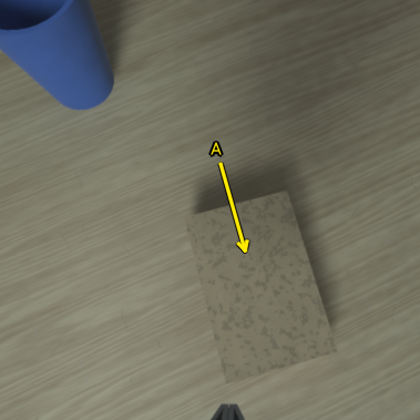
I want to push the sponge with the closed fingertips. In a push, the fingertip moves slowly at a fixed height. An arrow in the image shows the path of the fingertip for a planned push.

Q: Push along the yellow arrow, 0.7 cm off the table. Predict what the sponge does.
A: It slides along with almost no turn.

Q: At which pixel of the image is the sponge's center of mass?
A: [257, 285]

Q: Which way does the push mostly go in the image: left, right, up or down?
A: down

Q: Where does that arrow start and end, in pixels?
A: From [220, 163] to [245, 250]
